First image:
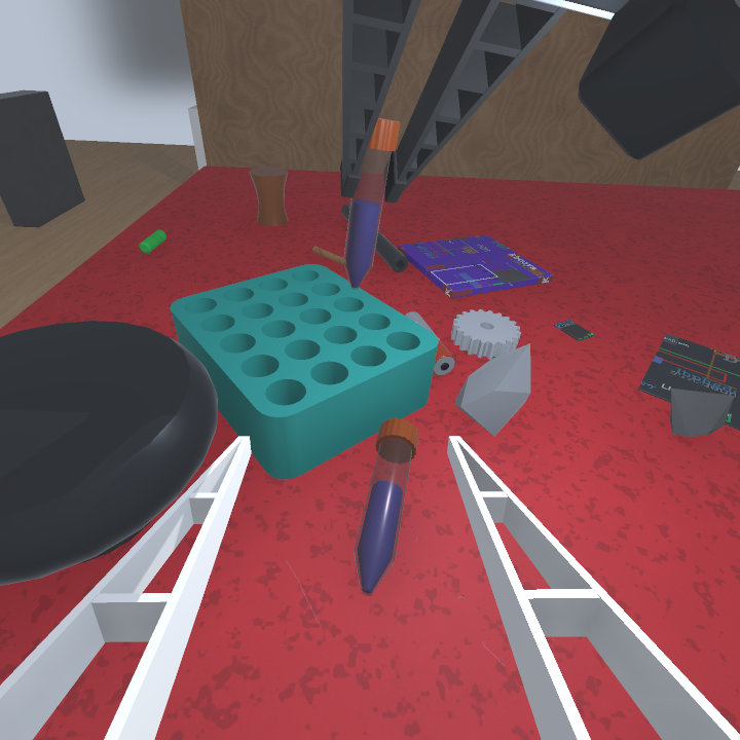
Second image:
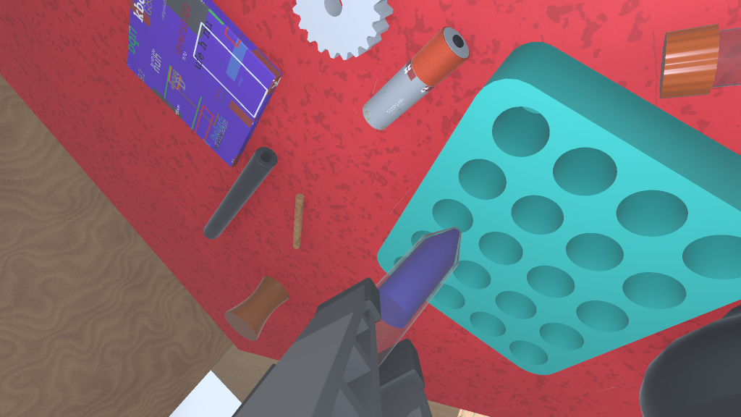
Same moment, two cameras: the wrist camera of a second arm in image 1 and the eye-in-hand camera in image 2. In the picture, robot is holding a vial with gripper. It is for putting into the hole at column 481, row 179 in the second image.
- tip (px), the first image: (354, 288)
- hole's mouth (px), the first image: (374, 321)
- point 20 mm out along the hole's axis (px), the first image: (376, 285)
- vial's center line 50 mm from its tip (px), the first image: (369, 182)
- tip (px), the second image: (456, 231)
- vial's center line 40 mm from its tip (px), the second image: (390, 307)
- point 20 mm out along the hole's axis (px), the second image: (462, 213)
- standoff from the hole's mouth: 13.8 mm
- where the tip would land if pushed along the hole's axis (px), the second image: (469, 208)
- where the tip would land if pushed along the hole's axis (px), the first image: (353, 312)
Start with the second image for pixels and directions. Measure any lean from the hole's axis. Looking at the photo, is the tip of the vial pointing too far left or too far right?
It's pointing too far right.
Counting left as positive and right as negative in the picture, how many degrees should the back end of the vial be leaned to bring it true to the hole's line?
-8°
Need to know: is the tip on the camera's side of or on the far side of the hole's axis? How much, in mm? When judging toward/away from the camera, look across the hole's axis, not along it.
far side, 13.7 mm
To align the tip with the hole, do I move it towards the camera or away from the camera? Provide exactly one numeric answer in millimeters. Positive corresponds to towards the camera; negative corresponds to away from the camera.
13.7
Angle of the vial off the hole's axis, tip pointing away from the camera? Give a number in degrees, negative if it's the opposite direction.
0
